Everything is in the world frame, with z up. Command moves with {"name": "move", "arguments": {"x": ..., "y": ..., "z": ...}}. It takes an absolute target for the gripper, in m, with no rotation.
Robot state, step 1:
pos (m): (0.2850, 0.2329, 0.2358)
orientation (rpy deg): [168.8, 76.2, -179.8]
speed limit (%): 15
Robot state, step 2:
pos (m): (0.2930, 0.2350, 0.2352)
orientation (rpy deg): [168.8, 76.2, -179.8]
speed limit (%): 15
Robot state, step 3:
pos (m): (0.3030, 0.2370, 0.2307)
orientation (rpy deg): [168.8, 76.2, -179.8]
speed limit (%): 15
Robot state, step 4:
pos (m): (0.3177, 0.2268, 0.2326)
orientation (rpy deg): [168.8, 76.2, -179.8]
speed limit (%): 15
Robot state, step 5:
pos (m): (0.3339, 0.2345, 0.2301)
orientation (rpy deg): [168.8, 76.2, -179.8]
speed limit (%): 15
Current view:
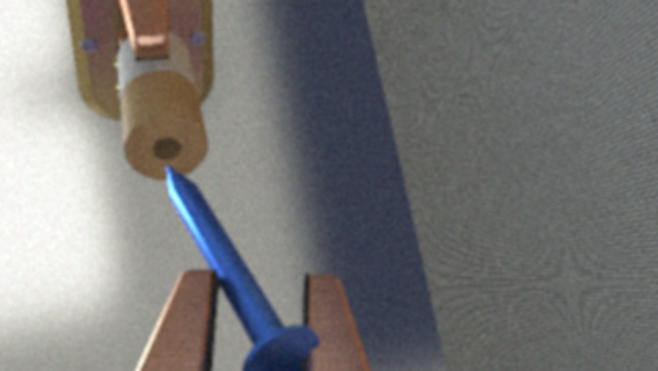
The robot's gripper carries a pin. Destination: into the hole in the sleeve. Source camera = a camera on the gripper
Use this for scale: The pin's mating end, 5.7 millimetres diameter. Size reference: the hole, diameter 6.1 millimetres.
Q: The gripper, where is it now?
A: (0.3339, 0.2345, 0.2301)
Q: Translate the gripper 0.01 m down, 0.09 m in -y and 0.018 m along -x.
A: {"name": "move", "arguments": {"x": 0.3159, "y": 0.1445, "z": 0.2201}}
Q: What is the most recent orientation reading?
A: [168.8, 76.2, -179.8]
